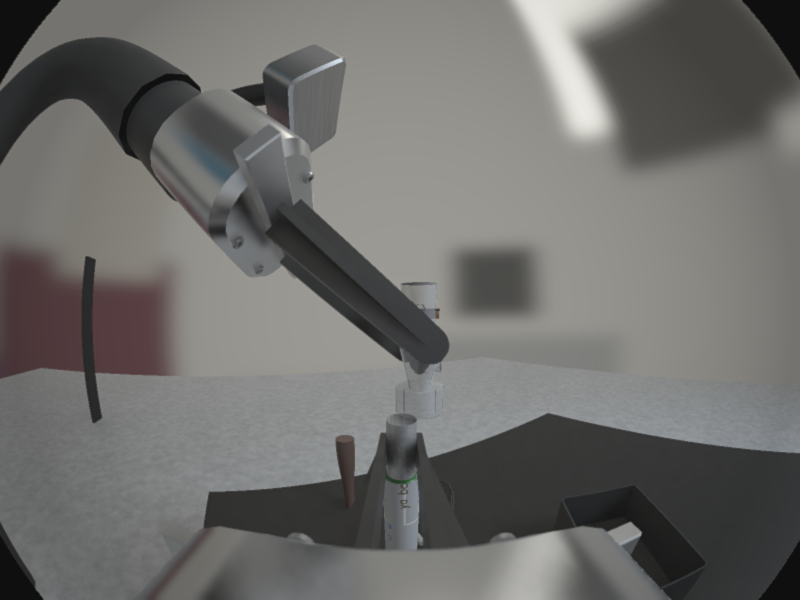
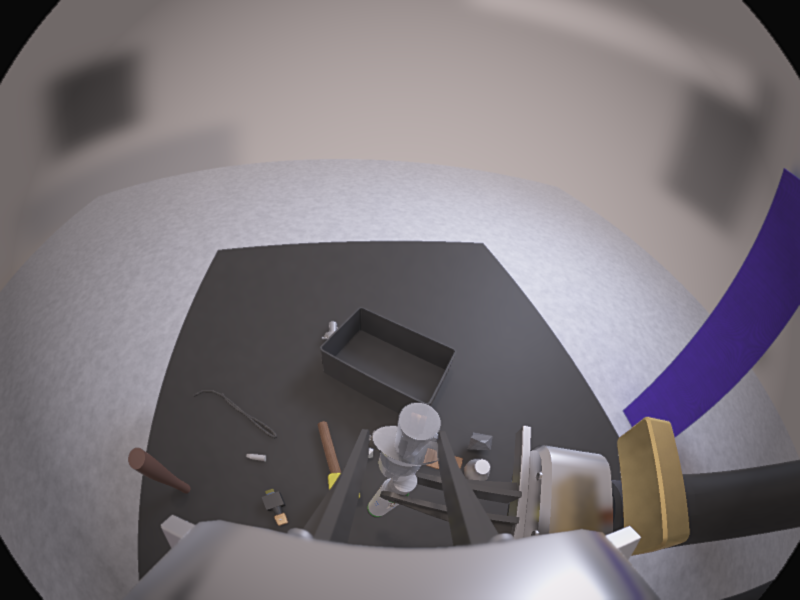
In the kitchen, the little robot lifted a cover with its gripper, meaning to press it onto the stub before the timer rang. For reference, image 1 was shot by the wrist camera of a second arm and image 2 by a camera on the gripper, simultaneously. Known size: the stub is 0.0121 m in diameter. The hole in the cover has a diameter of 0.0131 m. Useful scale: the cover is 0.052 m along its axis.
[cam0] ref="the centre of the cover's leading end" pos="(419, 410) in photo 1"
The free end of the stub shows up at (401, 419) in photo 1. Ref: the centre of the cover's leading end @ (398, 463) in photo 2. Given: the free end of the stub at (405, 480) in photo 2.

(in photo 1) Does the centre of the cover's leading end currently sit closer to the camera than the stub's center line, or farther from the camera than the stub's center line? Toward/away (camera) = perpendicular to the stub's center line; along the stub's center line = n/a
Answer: Farther
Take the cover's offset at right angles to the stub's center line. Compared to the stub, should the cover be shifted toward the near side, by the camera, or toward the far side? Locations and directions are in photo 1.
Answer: Toward the near side, 6.1 mm.
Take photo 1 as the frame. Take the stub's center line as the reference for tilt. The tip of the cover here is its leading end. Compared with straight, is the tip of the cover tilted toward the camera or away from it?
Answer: The tip is tilted 2° toward the camera.
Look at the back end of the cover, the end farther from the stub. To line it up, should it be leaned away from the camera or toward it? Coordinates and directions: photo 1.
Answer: Toward it
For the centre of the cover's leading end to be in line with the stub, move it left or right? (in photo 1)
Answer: Left
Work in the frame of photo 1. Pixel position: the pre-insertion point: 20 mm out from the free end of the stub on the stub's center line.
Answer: (401, 371)
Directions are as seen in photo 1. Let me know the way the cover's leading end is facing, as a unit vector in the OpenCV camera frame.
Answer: [0.01, 1.00, 0.00]
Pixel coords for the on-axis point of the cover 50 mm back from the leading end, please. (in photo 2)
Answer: (418, 423)
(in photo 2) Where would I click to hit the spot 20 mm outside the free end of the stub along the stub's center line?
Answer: (414, 470)
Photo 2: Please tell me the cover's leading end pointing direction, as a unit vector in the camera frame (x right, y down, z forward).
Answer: [-0.15, 0.73, 0.67]
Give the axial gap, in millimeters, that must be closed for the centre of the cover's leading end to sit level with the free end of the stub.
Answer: 1.2 mm
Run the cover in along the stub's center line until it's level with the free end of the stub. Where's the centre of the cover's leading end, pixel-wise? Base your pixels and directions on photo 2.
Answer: (397, 463)
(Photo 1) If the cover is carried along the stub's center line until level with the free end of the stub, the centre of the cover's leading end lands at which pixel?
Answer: (419, 413)
